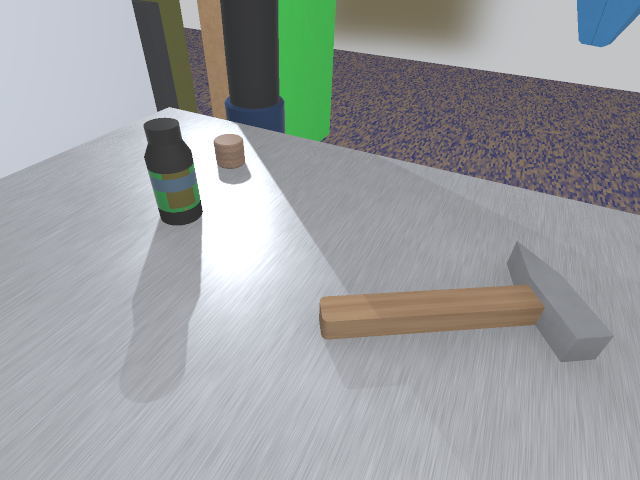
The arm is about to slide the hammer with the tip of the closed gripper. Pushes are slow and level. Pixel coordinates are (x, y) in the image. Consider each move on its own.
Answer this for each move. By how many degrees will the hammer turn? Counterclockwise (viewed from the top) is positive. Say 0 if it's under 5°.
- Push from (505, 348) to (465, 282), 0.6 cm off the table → -43
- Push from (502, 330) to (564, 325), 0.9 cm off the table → 21
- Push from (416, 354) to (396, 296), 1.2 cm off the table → -16
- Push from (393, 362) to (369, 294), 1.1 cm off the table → -16
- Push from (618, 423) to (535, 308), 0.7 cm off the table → 0
